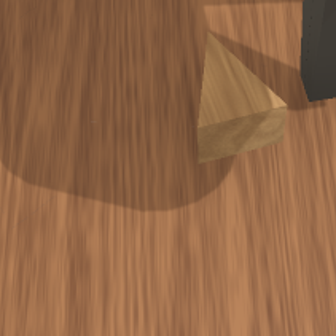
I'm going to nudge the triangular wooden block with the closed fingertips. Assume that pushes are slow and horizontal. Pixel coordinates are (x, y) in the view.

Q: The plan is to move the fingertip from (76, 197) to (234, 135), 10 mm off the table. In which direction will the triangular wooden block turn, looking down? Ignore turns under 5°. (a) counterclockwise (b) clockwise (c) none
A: a

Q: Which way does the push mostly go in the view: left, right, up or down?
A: right
